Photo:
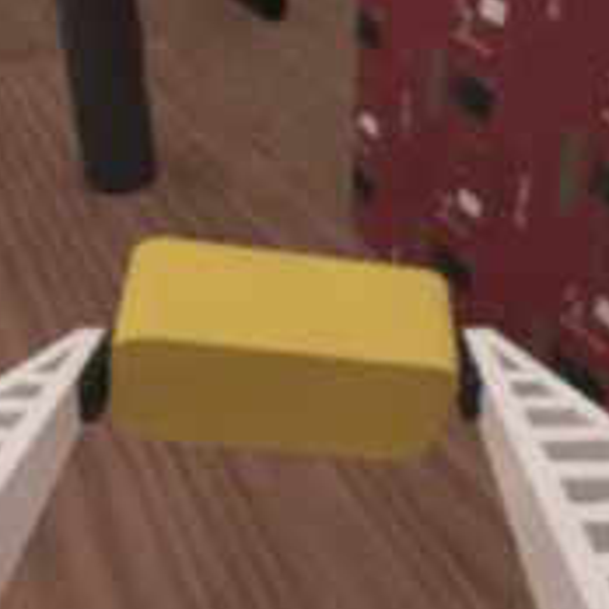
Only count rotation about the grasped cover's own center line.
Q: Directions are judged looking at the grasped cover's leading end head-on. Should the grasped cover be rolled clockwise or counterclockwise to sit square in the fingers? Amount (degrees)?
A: Clockwise, 10°
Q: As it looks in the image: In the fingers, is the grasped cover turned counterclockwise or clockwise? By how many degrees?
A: Clockwise, 10°
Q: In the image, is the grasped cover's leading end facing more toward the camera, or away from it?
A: Away
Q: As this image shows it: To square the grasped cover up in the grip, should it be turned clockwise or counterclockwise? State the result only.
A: Counterclockwise
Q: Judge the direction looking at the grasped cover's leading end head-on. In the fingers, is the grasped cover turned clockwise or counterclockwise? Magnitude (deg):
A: Counterclockwise, 10°
